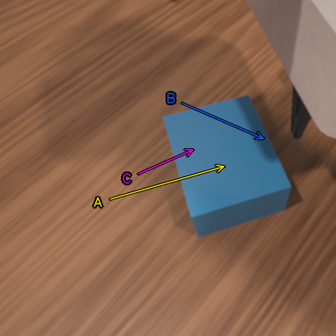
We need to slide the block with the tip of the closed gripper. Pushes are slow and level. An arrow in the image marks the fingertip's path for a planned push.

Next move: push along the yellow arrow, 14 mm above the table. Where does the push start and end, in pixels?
From [110, 199] to [223, 166]

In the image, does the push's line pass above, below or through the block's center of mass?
Through it

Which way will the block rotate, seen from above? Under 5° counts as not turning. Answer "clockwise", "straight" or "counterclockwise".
straight
